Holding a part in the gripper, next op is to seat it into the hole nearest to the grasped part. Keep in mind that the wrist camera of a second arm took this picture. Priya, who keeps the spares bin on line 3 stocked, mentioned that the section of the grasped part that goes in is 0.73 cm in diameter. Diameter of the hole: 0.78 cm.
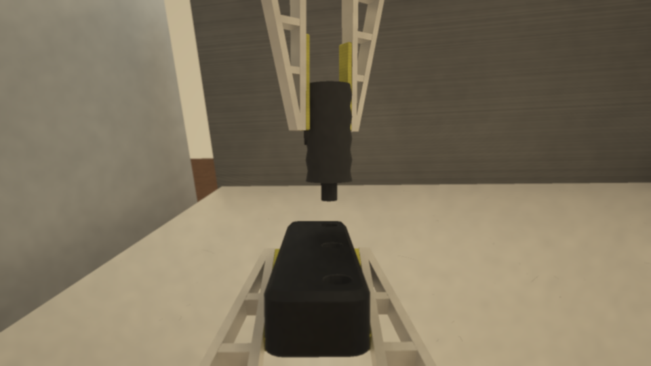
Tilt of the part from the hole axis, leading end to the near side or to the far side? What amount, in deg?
far side, 0.2°

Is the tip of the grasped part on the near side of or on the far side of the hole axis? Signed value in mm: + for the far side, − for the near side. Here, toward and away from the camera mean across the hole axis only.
0.0

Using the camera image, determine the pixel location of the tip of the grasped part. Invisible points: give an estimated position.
(329, 200)

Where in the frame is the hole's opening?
(329, 224)

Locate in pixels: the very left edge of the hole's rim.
(320, 224)

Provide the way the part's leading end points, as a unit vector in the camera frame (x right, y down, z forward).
[0.01, 1.00, 0.09]

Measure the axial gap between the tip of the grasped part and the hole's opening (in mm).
11.2 mm

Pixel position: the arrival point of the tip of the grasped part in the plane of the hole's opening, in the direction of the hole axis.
(329, 224)

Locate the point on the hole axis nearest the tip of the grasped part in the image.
(329, 200)
